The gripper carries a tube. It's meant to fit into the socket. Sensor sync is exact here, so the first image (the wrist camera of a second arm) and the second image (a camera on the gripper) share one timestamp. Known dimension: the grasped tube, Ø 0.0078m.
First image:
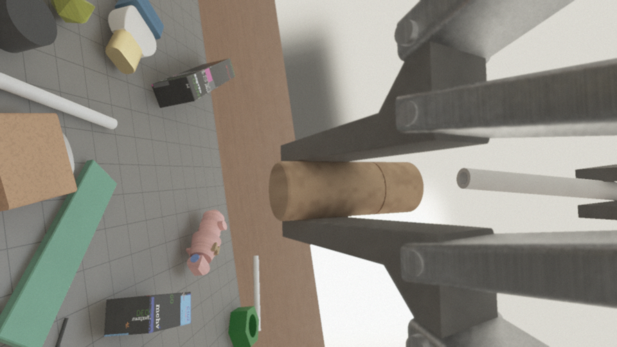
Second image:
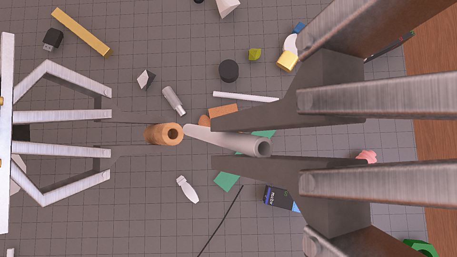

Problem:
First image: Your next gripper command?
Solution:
Tilt the tube's back end 5.2° toward the top of the picture and 9.7° away from the viewer, pivoting on its tip. Move the tube 2.6 mm toward the bottom of the picture. Then push it straight in.
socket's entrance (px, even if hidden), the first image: [407, 187]
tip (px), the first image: [463, 178]
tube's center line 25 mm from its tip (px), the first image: [518, 183]
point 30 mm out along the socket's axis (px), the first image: [471, 185]
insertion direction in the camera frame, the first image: [-0.91, 0.01, -0.42]
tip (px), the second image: [188, 129]
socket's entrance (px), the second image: [173, 133]
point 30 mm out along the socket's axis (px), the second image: [191, 133]
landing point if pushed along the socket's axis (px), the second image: [173, 130]
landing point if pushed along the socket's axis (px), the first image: [406, 179]
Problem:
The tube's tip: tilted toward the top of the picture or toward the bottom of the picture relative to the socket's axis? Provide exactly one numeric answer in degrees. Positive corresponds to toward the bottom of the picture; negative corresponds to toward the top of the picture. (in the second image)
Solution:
-4.8
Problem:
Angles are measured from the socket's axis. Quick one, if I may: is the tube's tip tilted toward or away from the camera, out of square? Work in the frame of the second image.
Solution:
Away
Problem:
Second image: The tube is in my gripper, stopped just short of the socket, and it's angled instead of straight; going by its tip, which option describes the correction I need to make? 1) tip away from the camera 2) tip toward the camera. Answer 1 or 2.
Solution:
2
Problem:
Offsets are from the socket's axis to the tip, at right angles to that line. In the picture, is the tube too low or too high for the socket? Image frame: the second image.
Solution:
It's too high in the picture.
